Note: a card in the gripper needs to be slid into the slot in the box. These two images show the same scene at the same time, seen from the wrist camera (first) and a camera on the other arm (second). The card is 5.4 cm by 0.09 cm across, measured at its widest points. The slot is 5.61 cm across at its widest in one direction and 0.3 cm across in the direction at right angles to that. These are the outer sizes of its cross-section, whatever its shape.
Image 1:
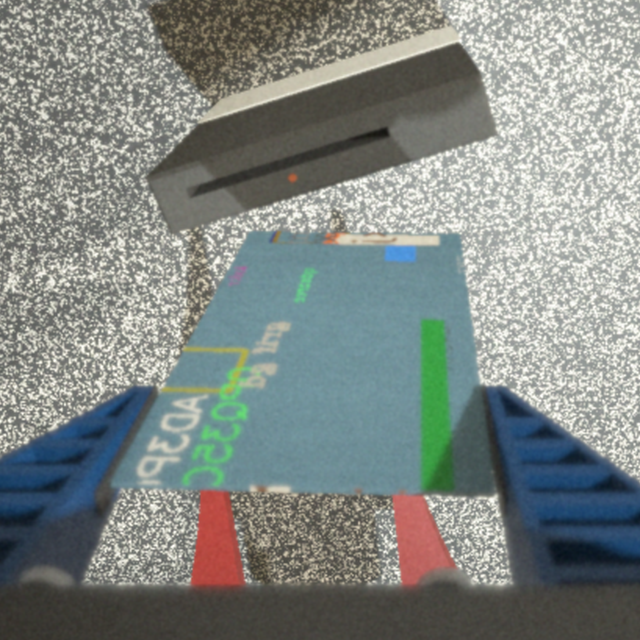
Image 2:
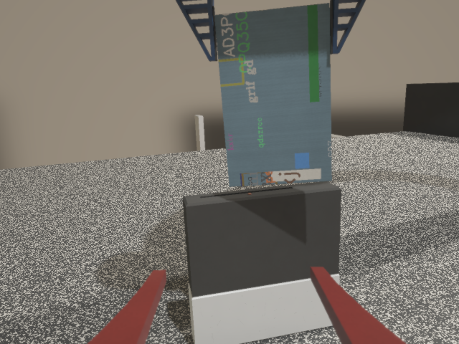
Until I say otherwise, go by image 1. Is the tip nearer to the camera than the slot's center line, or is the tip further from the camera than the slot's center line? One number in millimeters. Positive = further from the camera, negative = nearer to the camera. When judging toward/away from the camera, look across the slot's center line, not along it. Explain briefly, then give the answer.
Image 1: tip at (354, 233), slot at (287, 162)
Image 2: tip at (279, 183), slot at (247, 192)
Let g be the gap along the axis, d the offset away from image 1's camera, and s the offset to the right in image 1
s ≈ 21.5 mm
In image 1 it looks 9.7 mm out along the axis: 0.34 g + 0.93 d - 0.16 s = 9.7
In image 2 it looks 4.0 mm out along the axis: 0.96 g - 0.27 d - 0.09 s = 4.0
Solving: g = 9.2 mm, d = 10.8 mm
Answer: 10.8
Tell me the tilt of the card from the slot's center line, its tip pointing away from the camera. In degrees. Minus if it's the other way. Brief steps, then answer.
Tip at (354, 233)
50 mm back along its center line: (331, 344)
If it were straight, that would be at (342, 342)
The difference has a component of 5.0 px further from the camera
At about 4.63 px/mm, that's 5.0 / 4.63 = 1.1 mm
Its rear end leans asin(1.1 / 50) = 1° that way, so its tip points nearer to the camera
Answer: -1
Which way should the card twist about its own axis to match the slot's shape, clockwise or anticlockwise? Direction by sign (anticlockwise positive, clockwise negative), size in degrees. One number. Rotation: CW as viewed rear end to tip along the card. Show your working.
Across its tip, its midline runs from (255, 232) to (455, 234)
Matched to the slot, that would run from (262, 259) to (451, 206)
So it's rolled about 18° clockwise
Answer: 18
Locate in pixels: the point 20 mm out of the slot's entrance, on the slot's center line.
(275, 189)
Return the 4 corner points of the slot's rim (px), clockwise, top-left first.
(185, 188), (387, 126), (391, 136), (189, 198)
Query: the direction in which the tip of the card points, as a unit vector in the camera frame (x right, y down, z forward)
[0.03, -0.32, 0.95]
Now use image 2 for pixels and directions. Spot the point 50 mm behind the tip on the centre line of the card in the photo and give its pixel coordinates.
(274, 87)
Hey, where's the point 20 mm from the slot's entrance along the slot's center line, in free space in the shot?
(246, 158)
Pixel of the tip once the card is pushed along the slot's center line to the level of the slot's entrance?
(279, 200)
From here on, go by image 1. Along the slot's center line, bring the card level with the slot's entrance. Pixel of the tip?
(356, 219)
